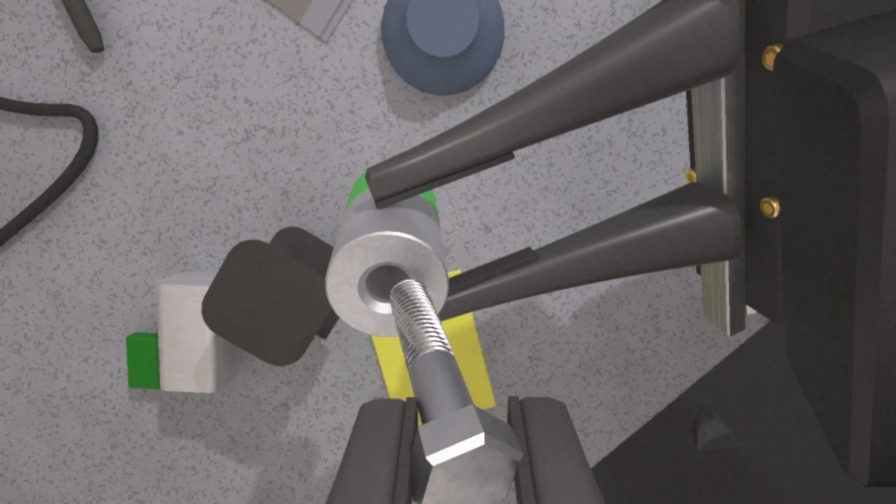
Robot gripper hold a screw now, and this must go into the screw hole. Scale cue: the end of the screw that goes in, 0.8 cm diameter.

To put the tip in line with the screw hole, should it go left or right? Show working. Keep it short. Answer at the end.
Tip at [408, 295], screw hole at [387, 288]
Gap along the axis ≈ 2.8 mm
Pushed straight in, it lands at [408, 288]
Its miss has a component of 20.6 px right
Scale that way ≈ 4.98 px/mm
Offset = 20.6 / 4.98 = 4.1 mm
Final answer: Left
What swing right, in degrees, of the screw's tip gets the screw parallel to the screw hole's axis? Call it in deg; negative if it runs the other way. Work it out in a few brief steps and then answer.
Tip at [408, 295]
30 mm back along its center line: [444, 404]
If it were straight, that would be at [410, 409]
The difference has a component of 34.5 px right
At about 7.03 px/mm, that's 34.5 / 7.03 = 4.9 mm
Its back end leans asin(4.9 / 30) = 9° that way, so its tip points left
Final answer: 9
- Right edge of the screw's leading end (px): [427, 294]
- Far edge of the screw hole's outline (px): [387, 307]
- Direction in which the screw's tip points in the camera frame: [-0.24, -0.44, 0.87]
